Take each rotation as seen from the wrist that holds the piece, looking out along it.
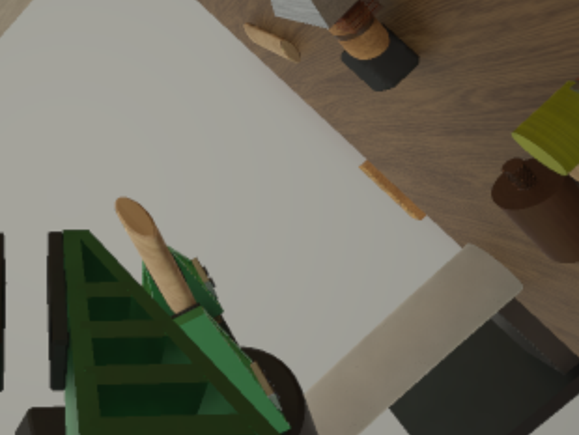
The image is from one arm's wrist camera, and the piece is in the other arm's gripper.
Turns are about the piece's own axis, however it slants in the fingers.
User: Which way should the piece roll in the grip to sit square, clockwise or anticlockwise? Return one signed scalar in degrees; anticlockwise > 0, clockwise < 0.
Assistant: 11
